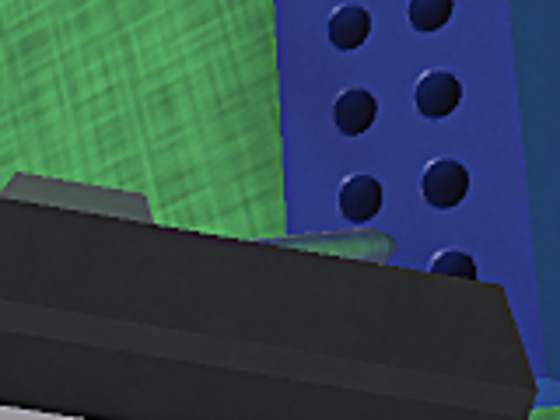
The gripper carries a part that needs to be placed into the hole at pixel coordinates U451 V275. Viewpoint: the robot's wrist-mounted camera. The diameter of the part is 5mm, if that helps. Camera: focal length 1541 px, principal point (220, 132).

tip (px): (392, 246)
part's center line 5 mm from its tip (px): (357, 250)
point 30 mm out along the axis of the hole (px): (334, 230)
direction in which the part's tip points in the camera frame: [0.85, -0.05, 0.53]

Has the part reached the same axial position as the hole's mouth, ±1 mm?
no
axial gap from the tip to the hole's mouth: 5.9 mm
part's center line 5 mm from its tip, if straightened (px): (373, 238)
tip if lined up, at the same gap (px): (431, 267)

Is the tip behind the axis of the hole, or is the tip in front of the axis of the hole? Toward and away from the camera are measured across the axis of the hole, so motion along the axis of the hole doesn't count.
behind

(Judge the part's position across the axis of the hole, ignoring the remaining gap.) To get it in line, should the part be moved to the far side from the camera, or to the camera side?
To the camera side, 5.4 mm.

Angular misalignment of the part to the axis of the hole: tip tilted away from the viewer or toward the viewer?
toward

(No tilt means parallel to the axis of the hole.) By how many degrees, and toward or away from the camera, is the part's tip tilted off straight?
22 degrees, toward the camera.

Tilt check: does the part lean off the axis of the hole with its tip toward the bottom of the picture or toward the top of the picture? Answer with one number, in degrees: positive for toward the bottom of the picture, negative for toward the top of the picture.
-22

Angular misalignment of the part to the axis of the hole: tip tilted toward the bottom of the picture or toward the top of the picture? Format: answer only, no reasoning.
up

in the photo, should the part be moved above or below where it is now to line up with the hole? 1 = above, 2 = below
2
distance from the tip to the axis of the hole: 5.5 mm
